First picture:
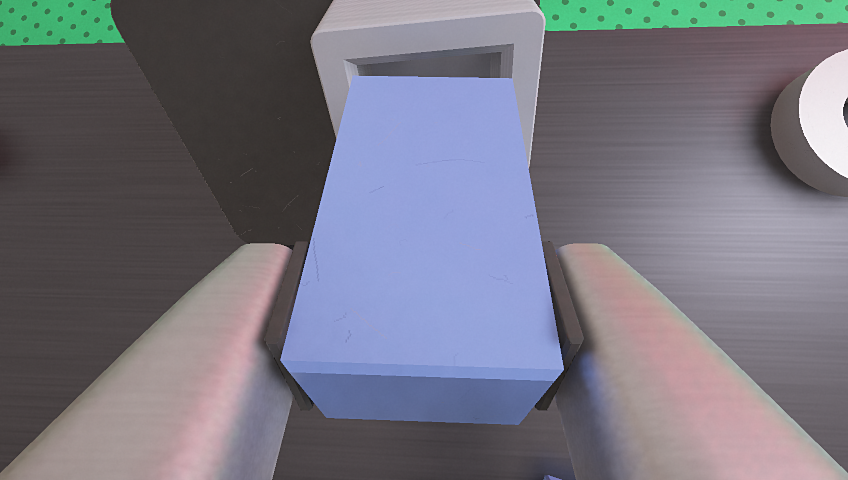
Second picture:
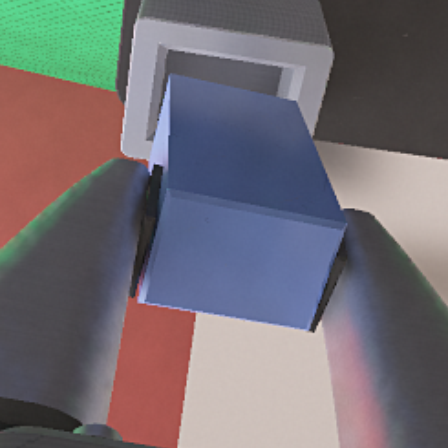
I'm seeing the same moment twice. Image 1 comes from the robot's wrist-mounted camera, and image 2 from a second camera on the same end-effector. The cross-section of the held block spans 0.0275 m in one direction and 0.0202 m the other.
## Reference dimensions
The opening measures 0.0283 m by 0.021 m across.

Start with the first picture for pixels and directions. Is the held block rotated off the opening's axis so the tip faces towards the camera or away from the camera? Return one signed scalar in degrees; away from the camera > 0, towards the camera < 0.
-9
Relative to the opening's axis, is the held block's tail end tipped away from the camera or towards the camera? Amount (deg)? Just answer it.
9° away
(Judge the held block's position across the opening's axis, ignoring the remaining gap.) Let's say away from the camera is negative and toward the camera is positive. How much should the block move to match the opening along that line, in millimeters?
-1.8 mm
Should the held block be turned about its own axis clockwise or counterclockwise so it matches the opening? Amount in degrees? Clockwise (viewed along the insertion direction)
5° counterclockwise
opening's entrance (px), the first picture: (432, 113)
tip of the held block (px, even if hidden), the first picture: (431, 122)
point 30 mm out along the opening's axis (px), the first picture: (435, 204)
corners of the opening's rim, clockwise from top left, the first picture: (355, 69), (502, 55), (498, 151), (374, 161)
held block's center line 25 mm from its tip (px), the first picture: (428, 222)
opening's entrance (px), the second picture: (223, 104)
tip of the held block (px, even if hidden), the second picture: (222, 128)
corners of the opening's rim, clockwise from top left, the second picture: (166, 52), (295, 73), (276, 152), (154, 134)
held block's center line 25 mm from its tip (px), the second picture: (229, 182)
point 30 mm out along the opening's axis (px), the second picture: (221, 183)
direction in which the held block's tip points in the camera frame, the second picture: [-0.07, -0.37, 0.93]
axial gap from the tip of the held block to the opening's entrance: 7.3 mm
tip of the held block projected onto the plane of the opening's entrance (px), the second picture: (222, 111)
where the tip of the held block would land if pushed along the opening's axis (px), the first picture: (431, 105)
